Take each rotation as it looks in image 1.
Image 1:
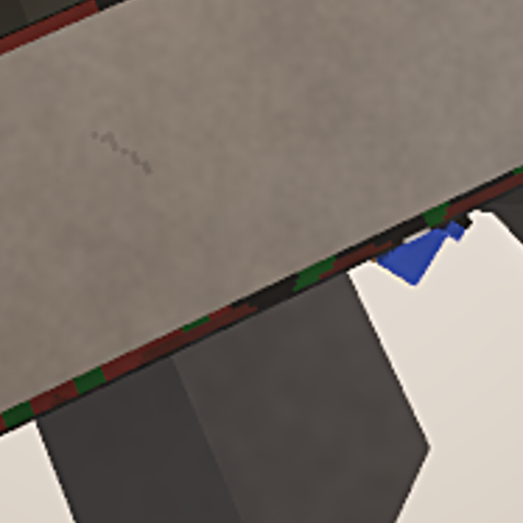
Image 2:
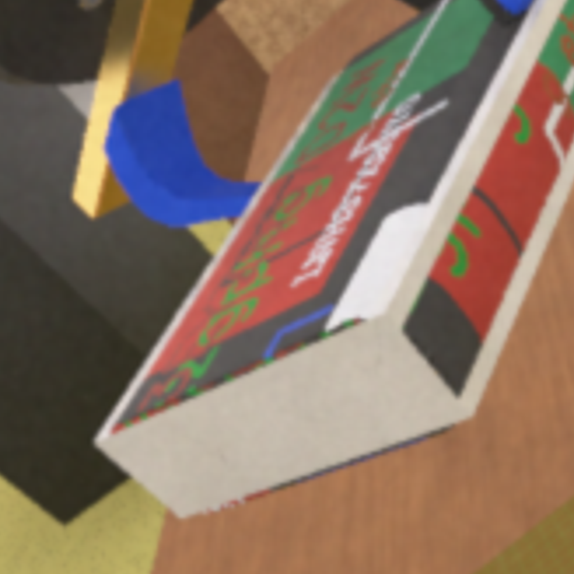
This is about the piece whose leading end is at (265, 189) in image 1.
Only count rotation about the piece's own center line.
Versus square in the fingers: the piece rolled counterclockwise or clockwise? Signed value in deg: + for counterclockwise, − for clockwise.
+25
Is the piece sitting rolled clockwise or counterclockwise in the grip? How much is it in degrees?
25 degrees counterclockwise
